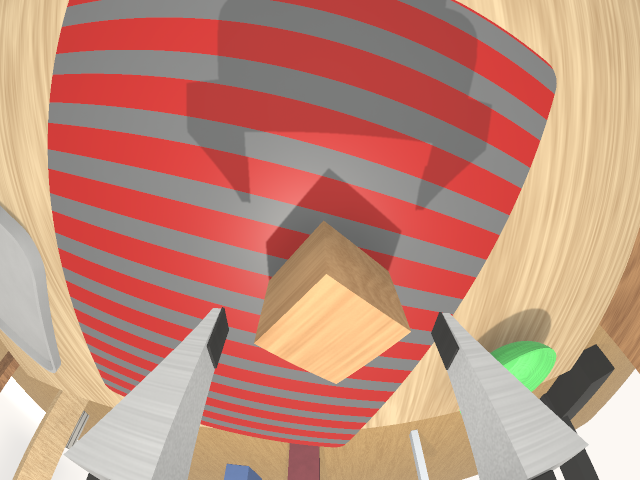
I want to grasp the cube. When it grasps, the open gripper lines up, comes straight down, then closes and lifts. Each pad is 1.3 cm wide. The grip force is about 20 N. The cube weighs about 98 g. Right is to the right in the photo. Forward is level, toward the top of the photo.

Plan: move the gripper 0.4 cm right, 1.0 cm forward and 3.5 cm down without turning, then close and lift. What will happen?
It slips out as the fingers close.
